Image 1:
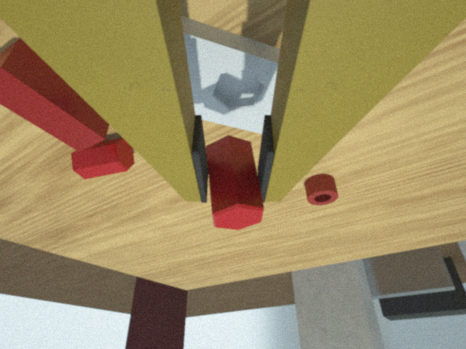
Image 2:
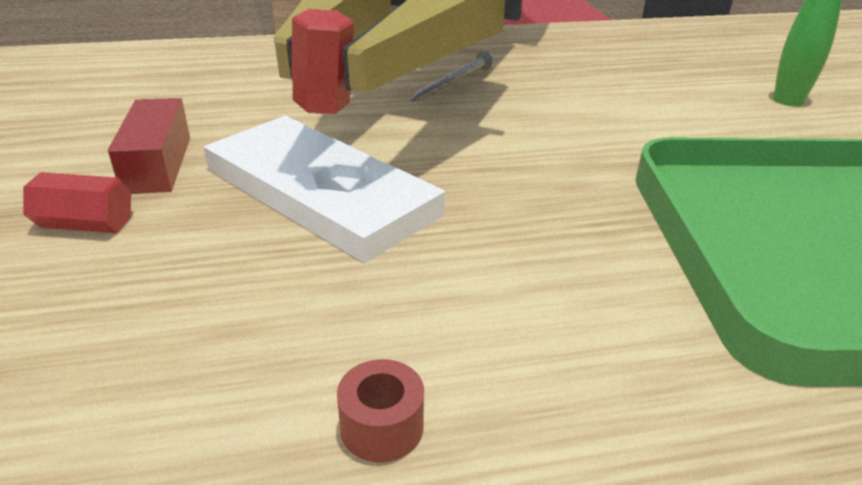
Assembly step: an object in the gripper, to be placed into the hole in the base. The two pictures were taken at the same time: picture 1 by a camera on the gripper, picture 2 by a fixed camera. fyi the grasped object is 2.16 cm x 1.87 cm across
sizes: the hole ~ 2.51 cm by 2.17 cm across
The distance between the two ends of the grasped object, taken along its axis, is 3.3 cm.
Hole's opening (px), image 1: [238, 91]
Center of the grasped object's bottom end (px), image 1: [228, 150]
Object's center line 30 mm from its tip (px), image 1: [237, 212]
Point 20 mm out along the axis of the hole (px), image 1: [239, 121]
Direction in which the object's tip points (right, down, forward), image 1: [-0.12, -0.83, 0.55]
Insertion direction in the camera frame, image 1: [-0.01, -0.83, 0.55]
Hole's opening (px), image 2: [342, 176]
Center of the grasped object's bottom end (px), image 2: [321, 103]
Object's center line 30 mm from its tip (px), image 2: [323, 25]
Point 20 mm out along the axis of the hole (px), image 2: [339, 132]
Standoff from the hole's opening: 33 mm
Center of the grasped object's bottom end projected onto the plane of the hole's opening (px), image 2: [327, 178]
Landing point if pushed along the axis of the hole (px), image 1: [228, 97]

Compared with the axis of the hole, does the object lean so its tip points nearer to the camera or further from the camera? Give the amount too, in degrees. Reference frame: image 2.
Further, 3 degrees

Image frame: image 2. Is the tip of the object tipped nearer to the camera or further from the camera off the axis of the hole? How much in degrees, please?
Further, 3 degrees

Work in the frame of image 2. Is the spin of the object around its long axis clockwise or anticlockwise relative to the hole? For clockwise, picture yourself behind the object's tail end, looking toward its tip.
Anticlockwise

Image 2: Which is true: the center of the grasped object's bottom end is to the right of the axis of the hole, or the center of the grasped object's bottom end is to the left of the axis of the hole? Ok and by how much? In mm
Left, 6 mm

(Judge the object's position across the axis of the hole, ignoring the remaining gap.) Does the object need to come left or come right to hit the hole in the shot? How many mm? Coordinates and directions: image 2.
Right, 6 mm

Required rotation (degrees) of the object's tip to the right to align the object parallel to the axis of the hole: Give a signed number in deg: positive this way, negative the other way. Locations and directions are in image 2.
5

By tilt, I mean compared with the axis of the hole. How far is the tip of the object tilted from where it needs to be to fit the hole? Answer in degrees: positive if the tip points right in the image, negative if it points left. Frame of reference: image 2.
-5°

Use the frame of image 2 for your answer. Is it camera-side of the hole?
Yes.

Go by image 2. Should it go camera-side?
No.
